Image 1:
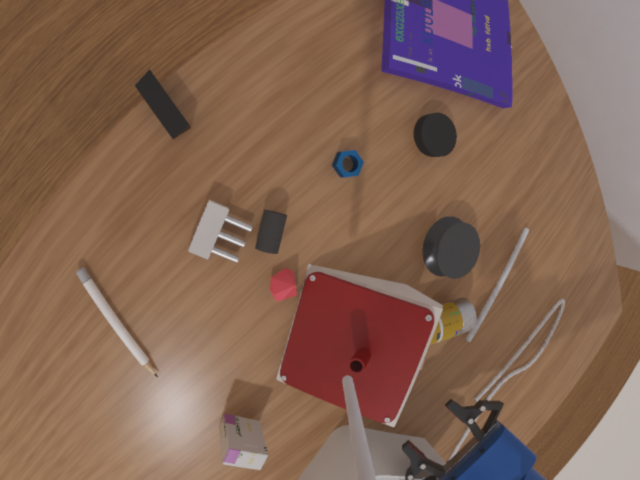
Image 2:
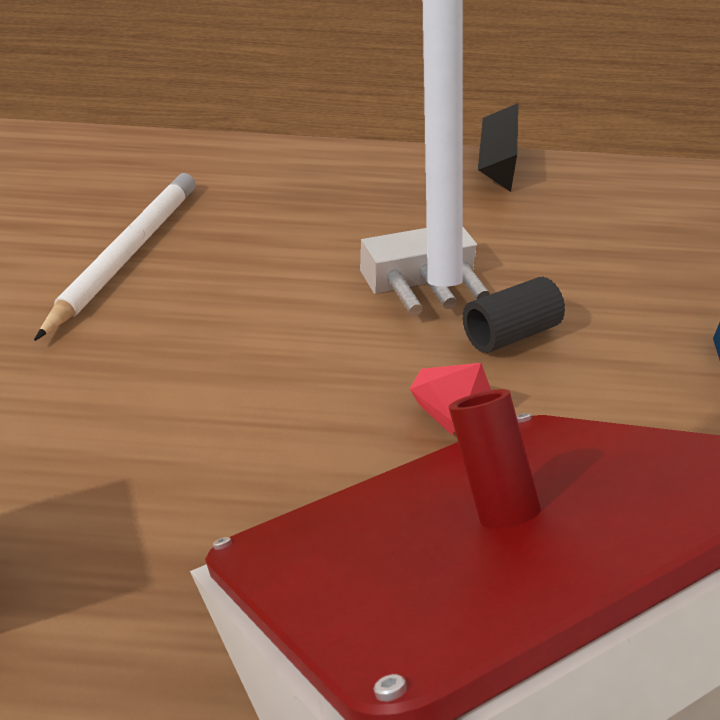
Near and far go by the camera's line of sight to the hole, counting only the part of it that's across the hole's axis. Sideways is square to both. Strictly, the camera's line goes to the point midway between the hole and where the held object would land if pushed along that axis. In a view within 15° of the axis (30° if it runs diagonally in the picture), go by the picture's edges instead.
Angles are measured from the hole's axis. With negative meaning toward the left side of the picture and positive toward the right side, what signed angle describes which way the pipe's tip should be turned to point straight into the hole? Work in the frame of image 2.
+14°
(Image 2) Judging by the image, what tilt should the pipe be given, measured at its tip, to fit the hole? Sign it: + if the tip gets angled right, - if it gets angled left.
14°
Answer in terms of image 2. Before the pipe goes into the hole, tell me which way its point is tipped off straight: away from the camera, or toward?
Away
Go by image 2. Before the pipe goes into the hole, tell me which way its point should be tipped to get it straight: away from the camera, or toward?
Toward
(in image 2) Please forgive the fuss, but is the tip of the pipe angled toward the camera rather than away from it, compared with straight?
No
